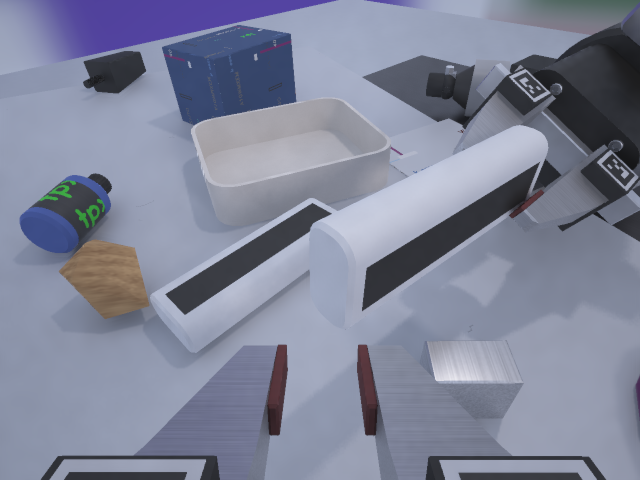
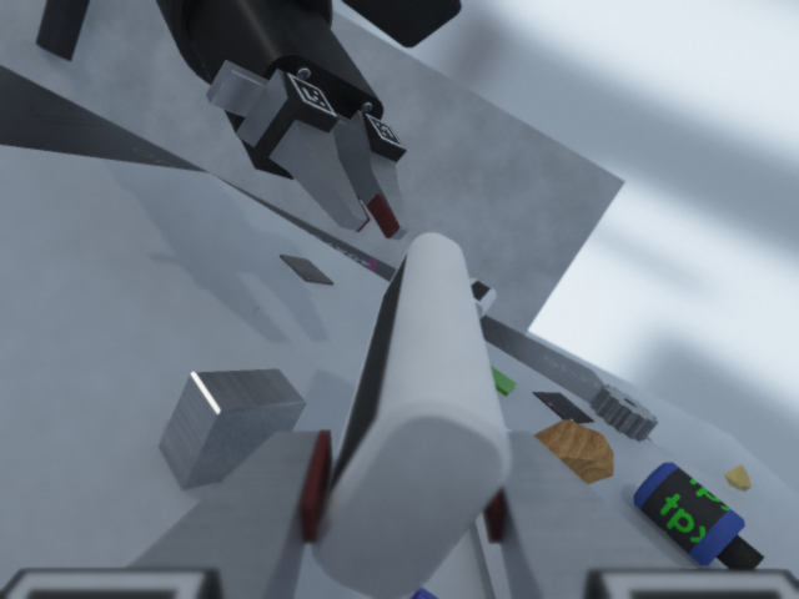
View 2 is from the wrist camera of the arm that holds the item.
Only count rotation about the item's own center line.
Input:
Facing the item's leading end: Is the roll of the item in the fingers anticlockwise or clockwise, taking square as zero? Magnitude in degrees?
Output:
Anticlockwise, 28 deg

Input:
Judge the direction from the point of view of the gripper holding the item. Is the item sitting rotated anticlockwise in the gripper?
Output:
No

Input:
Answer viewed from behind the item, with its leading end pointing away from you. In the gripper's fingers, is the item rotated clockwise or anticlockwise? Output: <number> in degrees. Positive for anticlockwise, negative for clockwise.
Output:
-28

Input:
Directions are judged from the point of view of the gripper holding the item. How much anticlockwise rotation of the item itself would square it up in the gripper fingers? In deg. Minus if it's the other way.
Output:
28
